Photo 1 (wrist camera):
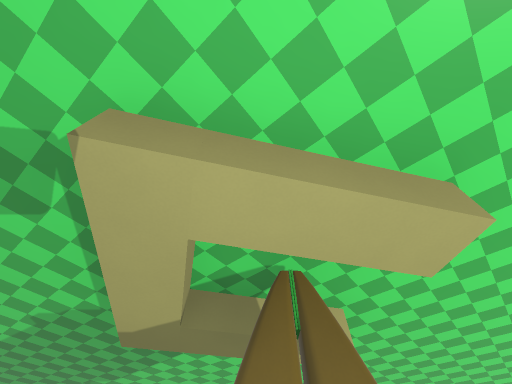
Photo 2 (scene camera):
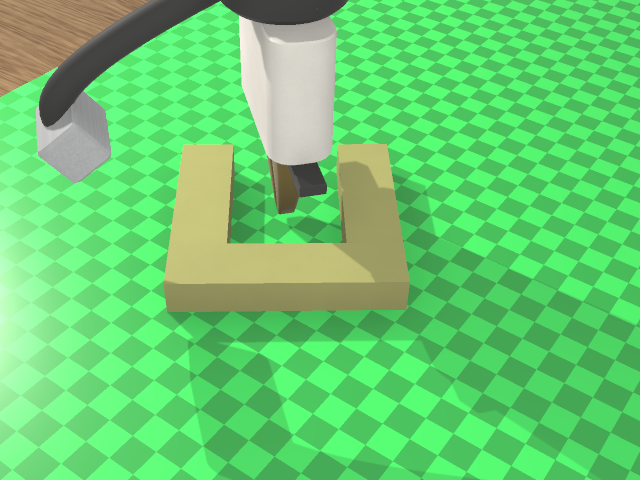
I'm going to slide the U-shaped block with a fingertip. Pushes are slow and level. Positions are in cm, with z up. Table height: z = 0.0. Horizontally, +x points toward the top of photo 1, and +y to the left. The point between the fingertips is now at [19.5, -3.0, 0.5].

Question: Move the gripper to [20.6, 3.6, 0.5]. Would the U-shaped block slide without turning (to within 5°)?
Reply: Yes.

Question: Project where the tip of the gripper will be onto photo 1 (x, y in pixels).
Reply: [134, 258]

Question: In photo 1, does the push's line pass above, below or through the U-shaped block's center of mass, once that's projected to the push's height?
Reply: Through it
